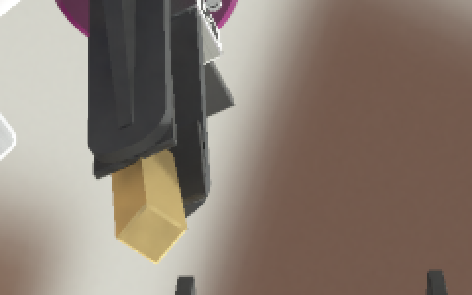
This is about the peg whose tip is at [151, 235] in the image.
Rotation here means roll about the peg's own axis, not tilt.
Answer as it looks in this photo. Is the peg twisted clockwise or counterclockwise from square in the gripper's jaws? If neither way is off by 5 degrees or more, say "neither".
counterclockwise
